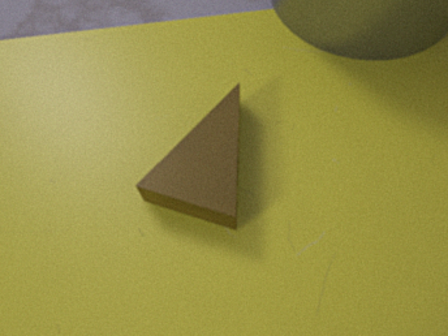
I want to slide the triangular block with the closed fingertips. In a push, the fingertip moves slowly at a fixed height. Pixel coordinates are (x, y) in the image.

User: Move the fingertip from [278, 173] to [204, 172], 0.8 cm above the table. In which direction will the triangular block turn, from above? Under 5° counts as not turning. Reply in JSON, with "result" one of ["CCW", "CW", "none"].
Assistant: {"result": "CW"}
